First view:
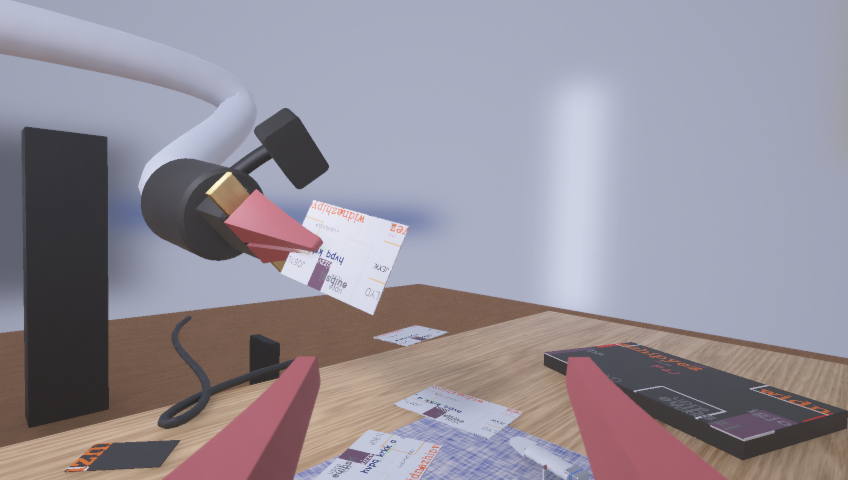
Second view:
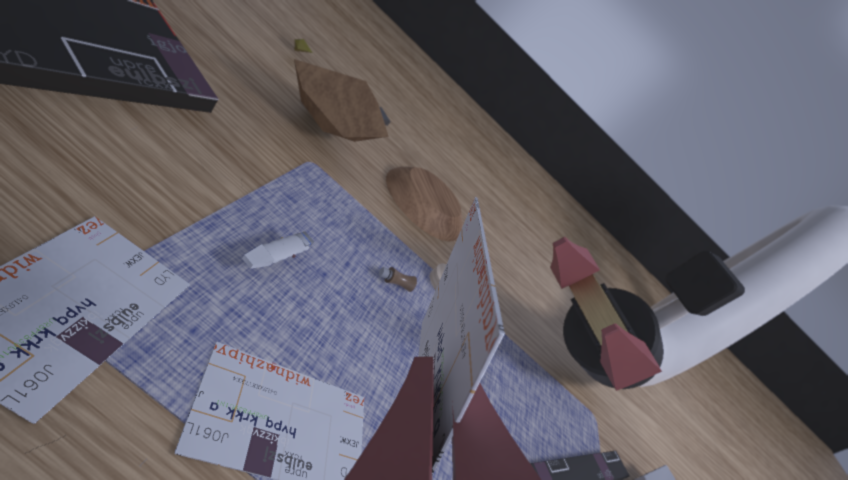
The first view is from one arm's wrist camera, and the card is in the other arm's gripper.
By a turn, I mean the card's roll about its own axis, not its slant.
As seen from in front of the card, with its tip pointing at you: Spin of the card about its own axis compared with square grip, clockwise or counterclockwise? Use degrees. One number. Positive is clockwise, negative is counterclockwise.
-21
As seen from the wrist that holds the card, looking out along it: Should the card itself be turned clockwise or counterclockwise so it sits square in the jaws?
Counterclockwise
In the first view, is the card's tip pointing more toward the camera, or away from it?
Toward
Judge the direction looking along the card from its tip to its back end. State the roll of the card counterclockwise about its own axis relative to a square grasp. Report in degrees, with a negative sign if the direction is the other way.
+21
